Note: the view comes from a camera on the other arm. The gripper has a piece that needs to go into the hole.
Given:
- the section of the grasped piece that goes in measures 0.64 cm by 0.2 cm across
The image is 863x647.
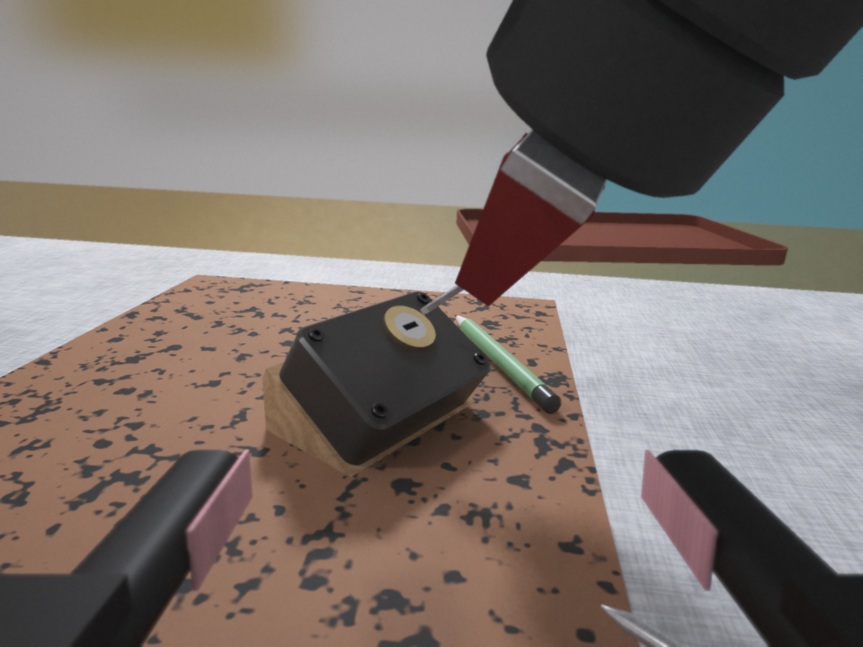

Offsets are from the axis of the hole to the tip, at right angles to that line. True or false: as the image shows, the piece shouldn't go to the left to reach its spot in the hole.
False
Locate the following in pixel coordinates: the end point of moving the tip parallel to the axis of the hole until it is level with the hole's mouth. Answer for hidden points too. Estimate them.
[412, 327]
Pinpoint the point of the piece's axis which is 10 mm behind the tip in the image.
[445, 296]
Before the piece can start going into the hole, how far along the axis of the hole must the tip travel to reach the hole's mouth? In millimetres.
8.4 mm
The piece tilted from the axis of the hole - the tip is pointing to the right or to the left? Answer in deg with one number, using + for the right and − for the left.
-24
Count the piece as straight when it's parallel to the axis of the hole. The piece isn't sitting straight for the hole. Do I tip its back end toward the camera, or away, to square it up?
Toward
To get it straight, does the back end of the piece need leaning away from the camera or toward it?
Toward the camera
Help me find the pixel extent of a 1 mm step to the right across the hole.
2.8
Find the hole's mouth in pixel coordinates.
[410, 325]
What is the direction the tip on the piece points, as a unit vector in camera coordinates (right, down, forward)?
[-0.81, 0.51, 0.27]
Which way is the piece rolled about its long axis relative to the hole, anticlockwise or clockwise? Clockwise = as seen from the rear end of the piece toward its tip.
anticlockwise
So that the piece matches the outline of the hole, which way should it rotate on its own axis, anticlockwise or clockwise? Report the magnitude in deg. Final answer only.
clockwise, 21°
